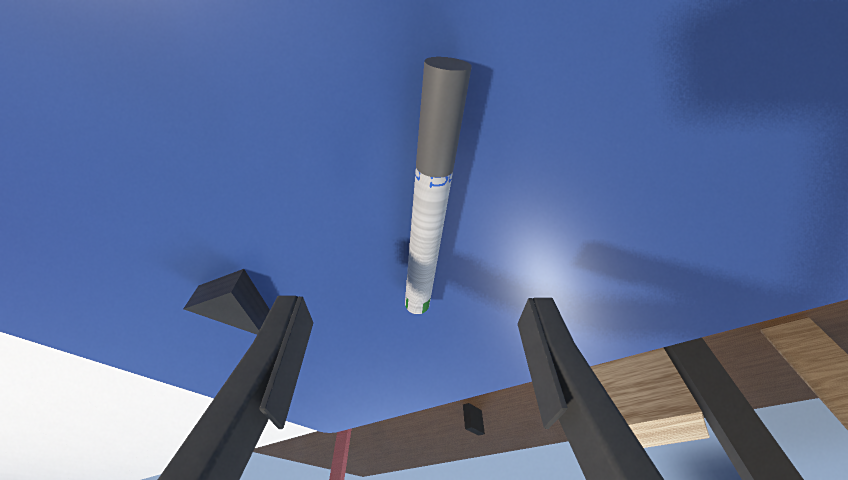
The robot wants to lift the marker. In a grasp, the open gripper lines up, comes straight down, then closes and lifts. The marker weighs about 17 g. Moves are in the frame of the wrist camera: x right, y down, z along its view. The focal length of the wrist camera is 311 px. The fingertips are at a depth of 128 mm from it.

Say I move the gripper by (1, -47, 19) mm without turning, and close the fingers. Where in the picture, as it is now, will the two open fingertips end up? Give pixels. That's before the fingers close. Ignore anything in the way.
(325, 201) and (511, 204)

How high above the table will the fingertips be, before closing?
7 mm

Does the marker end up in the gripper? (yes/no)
yes

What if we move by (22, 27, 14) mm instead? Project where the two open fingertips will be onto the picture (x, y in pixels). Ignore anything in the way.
(368, 361) and (559, 361)

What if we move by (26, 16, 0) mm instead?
(371, 348) and (583, 348)
